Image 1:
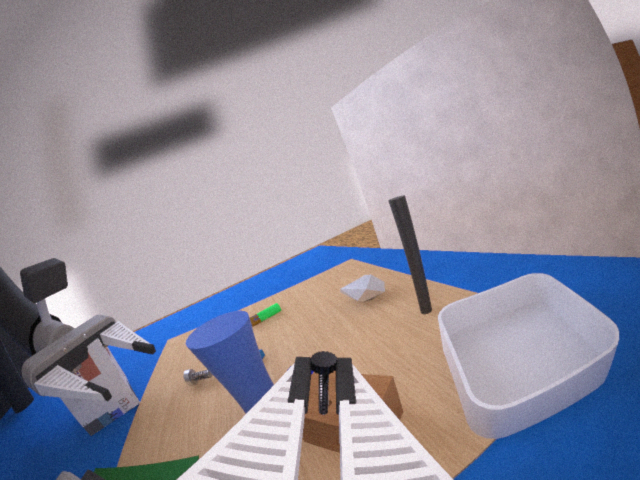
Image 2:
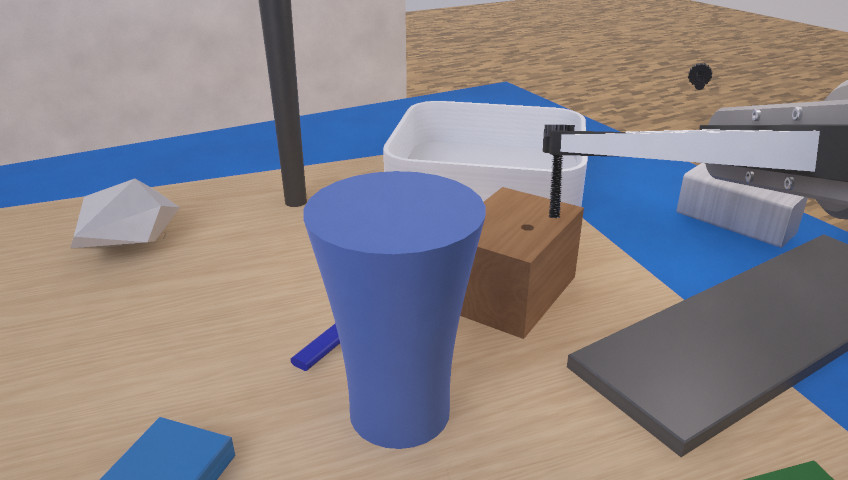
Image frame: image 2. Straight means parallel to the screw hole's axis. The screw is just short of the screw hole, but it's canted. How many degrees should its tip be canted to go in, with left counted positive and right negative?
+2°
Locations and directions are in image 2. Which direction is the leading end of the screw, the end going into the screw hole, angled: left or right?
right
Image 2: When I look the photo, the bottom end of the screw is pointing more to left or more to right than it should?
right
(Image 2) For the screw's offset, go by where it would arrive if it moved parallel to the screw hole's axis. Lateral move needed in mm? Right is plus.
-10.5 mm
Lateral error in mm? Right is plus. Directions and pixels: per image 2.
10.5 mm
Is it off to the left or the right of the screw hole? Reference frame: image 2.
right
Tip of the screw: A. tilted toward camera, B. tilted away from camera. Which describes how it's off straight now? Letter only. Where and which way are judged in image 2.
A
